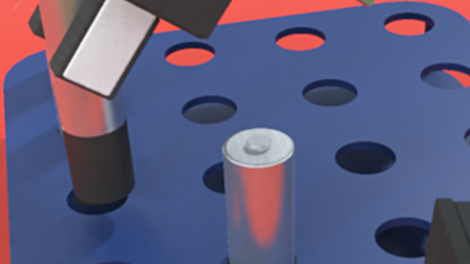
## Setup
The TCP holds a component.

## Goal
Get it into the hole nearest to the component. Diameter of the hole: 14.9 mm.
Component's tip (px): [104, 187]
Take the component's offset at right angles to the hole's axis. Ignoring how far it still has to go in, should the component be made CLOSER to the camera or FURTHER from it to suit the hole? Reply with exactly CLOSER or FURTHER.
FURTHER
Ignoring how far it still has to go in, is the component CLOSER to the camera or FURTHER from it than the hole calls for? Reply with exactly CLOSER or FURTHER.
CLOSER
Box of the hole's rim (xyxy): [66, 179, 128, 215]
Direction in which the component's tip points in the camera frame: [0.08, 0.77, 0.63]
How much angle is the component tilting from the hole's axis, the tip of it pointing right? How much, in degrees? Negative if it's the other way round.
1
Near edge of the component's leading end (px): [107, 204]
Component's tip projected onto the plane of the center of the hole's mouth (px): [108, 212]
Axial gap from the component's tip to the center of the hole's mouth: 7 mm
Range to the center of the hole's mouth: 24.8 cm
